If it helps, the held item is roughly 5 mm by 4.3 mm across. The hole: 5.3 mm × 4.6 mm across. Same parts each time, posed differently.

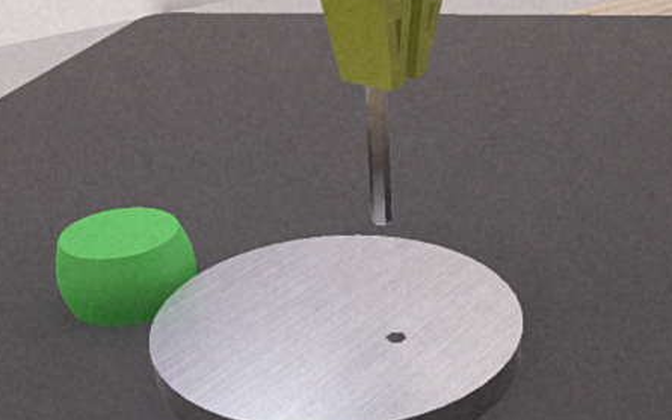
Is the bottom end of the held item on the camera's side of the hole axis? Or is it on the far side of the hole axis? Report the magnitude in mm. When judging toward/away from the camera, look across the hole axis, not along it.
Far side, 22.4 mm
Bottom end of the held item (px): (381,221)
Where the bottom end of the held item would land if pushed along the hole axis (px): (384,291)
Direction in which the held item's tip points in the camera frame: [0.04, 0.82, 0.57]

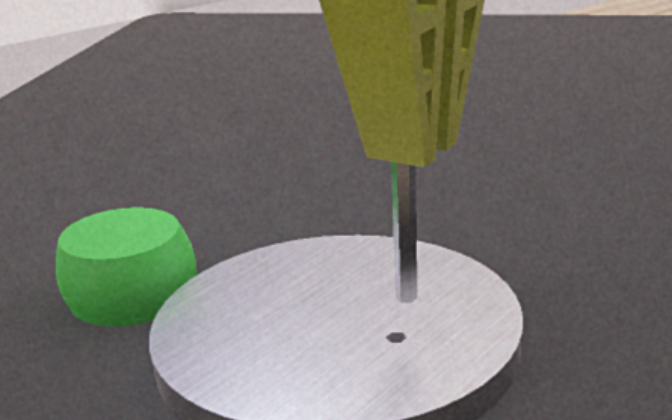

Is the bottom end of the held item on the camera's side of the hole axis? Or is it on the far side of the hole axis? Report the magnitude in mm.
Camera's side, 2.0 mm
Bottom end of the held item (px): (406,298)
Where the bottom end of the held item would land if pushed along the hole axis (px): (407,341)
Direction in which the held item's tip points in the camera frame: [0.04, 0.82, 0.57]

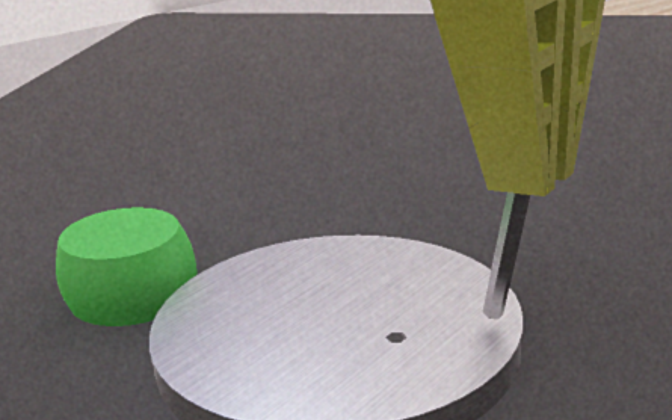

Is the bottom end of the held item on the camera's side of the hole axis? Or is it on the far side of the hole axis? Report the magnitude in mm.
Far side, 5.7 mm
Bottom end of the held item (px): (492,314)
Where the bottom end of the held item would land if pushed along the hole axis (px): (492,324)
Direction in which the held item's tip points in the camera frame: [-0.10, 0.78, 0.61]

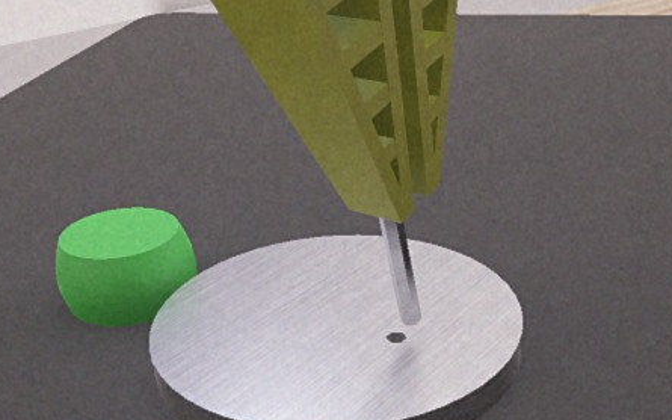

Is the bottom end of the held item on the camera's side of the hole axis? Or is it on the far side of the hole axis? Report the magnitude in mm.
Far side, 0.6 mm
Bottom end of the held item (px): (411,319)
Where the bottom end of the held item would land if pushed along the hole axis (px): (411,335)
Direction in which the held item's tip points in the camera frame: [0.18, 0.69, 0.70]

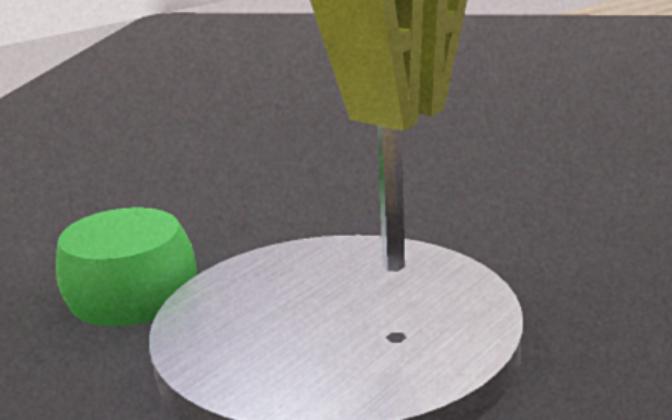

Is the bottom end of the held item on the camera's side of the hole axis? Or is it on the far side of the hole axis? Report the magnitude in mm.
0.0 mm
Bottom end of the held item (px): (394,268)
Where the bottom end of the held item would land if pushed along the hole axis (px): (396,337)
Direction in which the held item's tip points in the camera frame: [0.04, 0.82, 0.57]

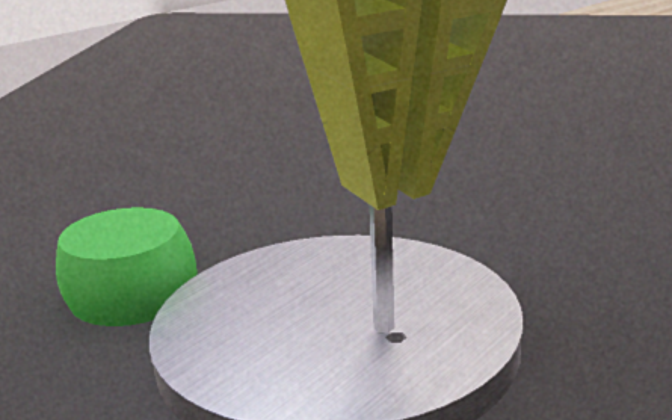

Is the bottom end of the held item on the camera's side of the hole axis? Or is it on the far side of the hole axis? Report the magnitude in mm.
Far side, 2.2 mm
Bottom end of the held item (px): (384,329)
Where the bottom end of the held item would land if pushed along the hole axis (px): (384,332)
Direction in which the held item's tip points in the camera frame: [0.03, 0.85, 0.53]

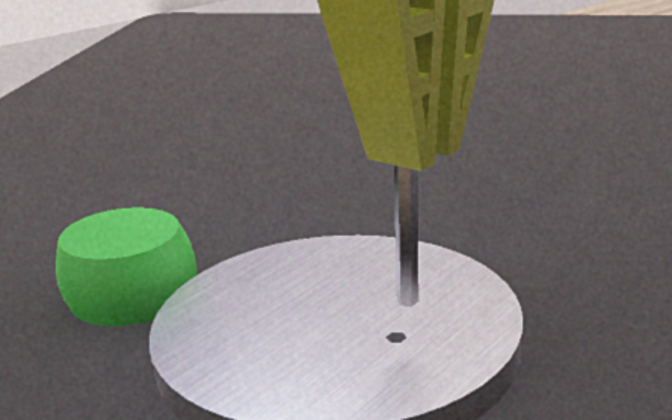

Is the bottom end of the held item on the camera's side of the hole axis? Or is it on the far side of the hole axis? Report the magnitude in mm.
Camera's side, 2.2 mm
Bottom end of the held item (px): (407,302)
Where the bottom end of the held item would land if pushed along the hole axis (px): (408,342)
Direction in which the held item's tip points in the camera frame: [0.03, 0.83, 0.56]

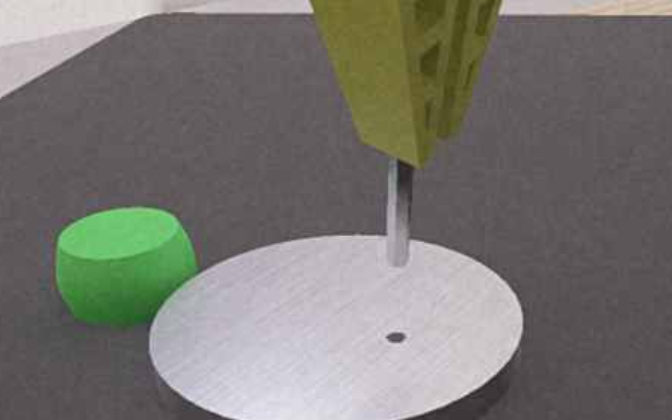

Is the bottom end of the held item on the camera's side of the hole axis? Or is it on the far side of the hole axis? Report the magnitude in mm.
Camera's side, 2.1 mm
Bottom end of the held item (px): (397,261)
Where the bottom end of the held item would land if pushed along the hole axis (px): (400,342)
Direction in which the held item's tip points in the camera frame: [-0.01, 0.59, 0.80]
